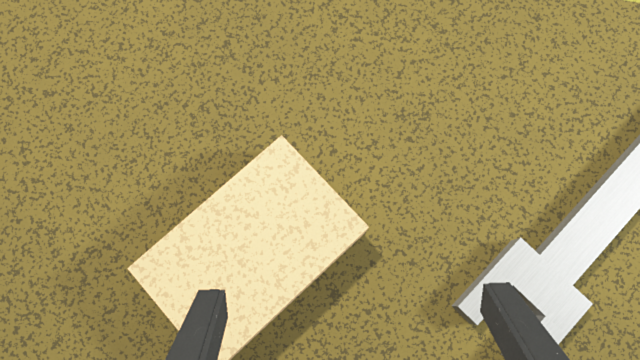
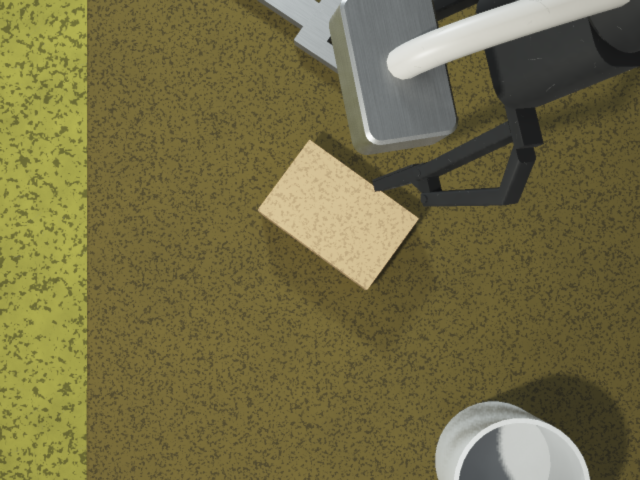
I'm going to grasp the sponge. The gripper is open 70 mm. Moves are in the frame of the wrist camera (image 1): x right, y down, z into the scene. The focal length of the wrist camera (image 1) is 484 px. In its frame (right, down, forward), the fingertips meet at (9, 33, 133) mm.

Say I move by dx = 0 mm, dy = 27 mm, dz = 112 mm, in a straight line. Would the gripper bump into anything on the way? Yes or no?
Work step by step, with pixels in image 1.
Path of the gripper's tip: (354, 300) to (337, 298)
Height above the table: 121 mm to 5 mm
After 91 mm, a finger hits the sponge at (259, 308).
Answer: Yes
